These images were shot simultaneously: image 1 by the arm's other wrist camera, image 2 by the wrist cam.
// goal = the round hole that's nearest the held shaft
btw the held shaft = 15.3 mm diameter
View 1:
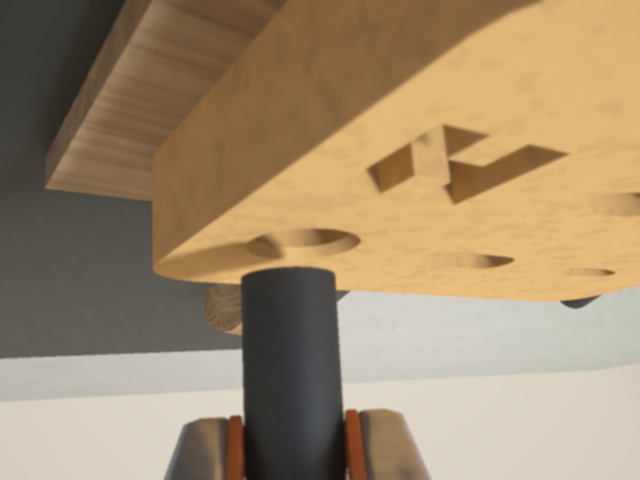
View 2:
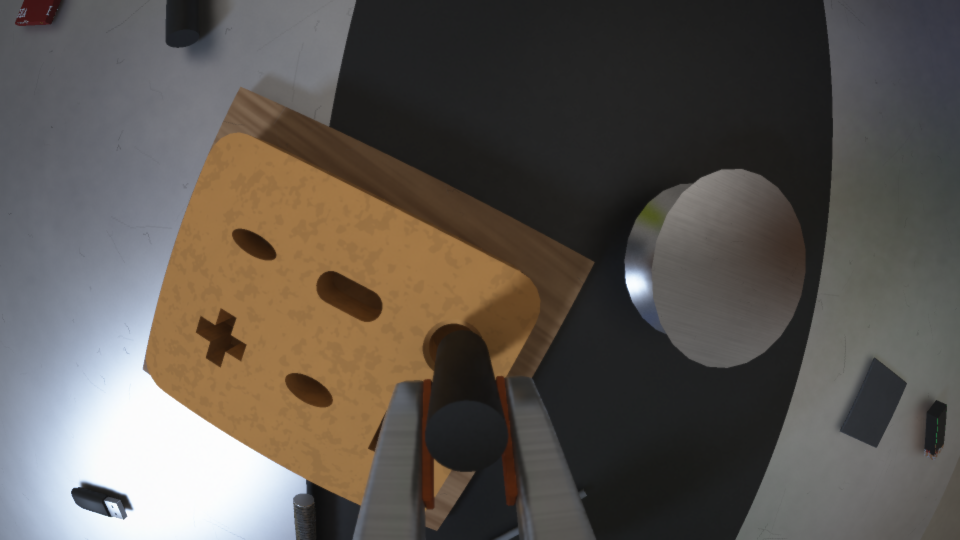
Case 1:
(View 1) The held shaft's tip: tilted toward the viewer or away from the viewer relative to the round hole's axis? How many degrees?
0°
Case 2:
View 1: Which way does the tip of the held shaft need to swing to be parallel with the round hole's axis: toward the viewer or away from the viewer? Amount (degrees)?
0°
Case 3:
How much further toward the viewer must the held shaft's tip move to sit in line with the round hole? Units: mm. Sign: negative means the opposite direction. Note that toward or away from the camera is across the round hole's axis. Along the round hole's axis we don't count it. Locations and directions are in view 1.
-0.3
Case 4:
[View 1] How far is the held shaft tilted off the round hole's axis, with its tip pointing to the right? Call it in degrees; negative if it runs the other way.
1
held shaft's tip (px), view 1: [288, 277]
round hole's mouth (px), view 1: [303, 245]
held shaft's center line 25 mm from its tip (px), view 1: [294, 439]
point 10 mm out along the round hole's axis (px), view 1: [306, 305]
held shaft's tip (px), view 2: [462, 355]
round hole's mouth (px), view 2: [453, 349]
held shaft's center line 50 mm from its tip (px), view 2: [466, 437]
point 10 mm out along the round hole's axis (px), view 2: [453, 359]
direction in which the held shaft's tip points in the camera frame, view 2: [-0.05, -0.11, 0.99]
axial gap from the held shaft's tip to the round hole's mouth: 5.3 mm
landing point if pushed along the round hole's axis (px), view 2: [462, 349]
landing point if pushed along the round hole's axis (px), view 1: [286, 245]
